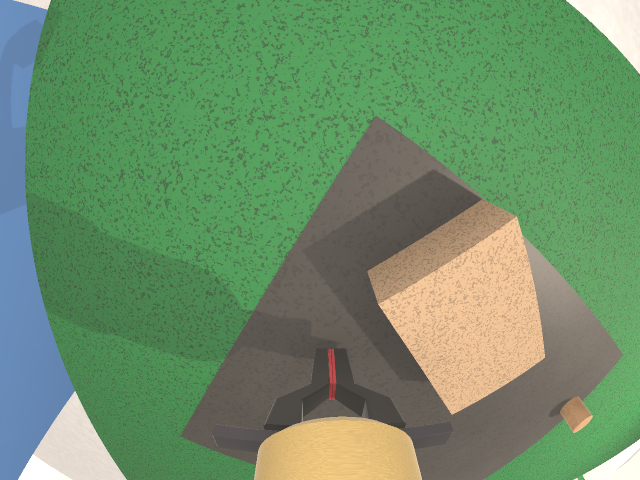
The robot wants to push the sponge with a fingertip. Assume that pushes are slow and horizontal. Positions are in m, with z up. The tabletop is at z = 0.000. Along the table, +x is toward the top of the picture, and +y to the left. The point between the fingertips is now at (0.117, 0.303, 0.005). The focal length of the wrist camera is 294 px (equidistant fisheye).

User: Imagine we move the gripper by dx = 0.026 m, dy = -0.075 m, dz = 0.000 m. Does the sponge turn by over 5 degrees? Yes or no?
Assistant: No

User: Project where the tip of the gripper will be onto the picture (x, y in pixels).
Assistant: (471, 310)

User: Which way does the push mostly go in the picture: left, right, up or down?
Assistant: right

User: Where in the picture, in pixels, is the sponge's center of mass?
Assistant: (472, 322)

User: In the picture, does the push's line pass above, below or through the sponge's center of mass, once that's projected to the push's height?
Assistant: Through it

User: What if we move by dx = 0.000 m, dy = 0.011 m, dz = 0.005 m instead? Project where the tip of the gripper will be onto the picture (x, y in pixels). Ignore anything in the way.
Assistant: (308, 364)
